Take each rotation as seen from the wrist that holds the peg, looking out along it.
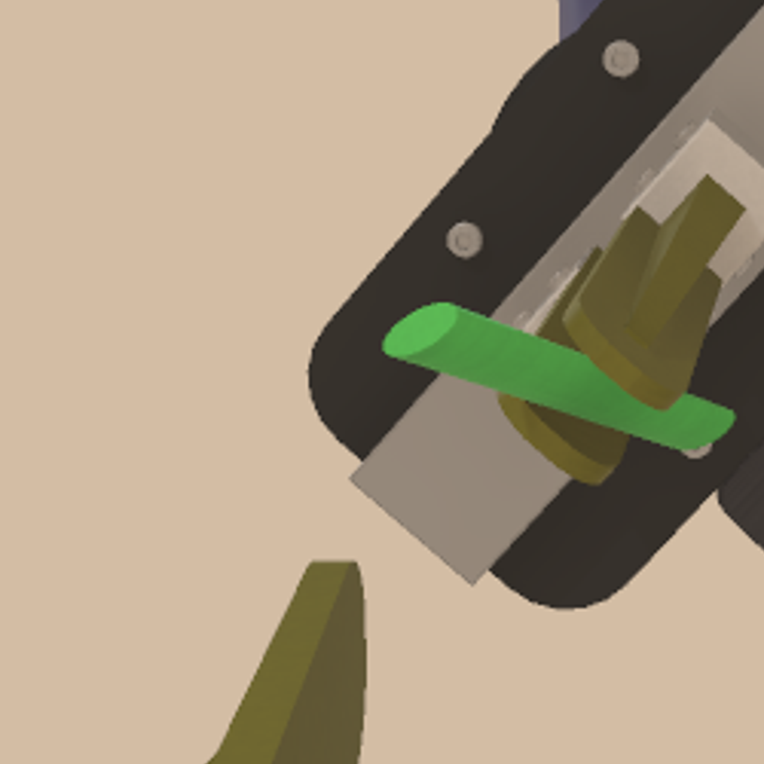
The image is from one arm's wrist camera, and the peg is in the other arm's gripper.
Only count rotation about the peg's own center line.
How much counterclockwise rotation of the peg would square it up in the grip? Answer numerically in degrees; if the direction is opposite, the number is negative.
-23
